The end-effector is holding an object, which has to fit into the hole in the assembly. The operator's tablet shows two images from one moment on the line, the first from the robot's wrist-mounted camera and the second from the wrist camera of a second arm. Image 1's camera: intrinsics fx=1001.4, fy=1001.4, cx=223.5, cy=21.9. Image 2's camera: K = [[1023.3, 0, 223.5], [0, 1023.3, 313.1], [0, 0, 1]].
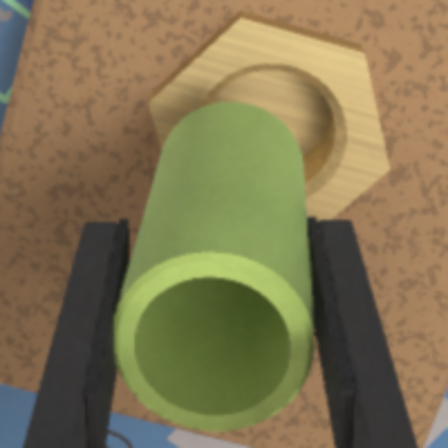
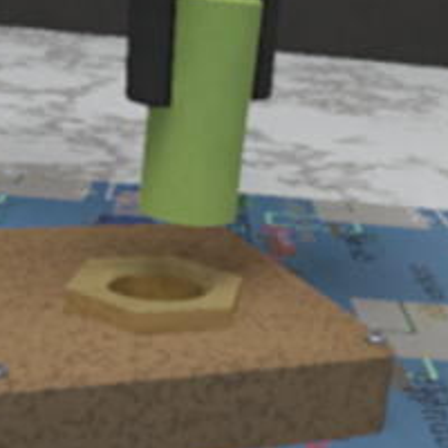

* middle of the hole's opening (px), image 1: (270, 136)
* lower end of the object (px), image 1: (231, 169)
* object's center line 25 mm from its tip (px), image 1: (224, 238)
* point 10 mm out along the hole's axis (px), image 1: (272, 157)
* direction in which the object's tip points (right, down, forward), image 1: [0.05, -0.26, 0.96]
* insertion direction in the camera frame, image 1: [0.01, -0.26, 0.96]
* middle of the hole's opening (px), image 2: (156, 282)
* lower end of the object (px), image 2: (186, 212)
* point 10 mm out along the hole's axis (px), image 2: (159, 244)
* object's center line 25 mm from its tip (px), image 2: (197, 113)
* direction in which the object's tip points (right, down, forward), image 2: [-0.12, 0.94, 0.32]
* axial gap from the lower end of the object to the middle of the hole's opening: 17.6 mm
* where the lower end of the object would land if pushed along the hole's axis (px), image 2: (181, 279)
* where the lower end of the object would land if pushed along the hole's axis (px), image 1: (231, 131)
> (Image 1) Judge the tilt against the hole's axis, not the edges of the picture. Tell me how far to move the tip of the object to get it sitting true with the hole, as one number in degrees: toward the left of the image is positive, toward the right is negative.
2°
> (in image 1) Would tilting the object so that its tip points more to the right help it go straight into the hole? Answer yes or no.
no
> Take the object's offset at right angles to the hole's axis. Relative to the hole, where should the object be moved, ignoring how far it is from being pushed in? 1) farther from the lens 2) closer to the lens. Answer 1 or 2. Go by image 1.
1
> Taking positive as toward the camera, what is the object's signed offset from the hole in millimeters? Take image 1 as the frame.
+1.3 mm
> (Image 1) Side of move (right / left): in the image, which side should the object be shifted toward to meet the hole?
Right
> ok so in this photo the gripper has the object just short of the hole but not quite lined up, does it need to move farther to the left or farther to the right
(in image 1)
farther to the right
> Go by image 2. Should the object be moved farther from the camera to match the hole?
No
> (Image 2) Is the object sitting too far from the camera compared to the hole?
Yes
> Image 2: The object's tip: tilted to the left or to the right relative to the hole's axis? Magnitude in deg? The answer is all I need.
left, 2°
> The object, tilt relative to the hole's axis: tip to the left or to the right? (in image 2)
left
